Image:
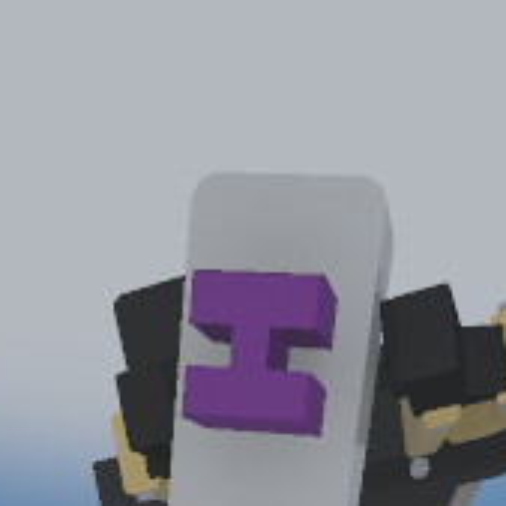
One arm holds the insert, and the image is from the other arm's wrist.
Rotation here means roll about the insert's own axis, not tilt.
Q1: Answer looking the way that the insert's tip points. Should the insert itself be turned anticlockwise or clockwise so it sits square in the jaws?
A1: Clockwise
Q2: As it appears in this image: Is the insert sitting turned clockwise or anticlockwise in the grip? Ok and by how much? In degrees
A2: 16° clockwise
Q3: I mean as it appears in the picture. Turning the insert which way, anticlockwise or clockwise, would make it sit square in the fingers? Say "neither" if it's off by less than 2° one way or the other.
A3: Anticlockwise
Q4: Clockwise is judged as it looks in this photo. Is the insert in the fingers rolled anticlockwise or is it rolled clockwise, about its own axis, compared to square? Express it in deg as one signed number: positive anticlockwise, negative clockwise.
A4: -16
